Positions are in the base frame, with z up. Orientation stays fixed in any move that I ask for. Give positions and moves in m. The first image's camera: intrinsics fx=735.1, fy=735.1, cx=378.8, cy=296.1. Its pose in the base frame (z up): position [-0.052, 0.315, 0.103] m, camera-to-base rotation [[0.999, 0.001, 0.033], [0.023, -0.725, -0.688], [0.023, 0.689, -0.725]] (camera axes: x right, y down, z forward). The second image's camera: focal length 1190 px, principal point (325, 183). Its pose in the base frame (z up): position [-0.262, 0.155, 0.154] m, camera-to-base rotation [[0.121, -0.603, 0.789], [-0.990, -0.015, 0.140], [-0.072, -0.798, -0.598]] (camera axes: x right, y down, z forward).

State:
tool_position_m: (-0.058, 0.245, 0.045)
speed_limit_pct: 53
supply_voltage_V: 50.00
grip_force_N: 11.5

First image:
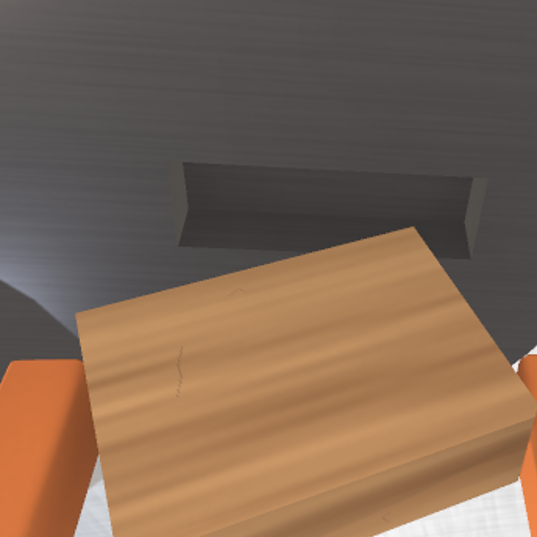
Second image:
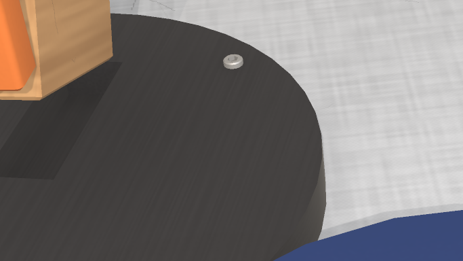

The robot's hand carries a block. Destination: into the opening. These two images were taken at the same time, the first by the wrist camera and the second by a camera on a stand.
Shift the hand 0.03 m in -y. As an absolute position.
(-0.058, 0.215, 0.045)
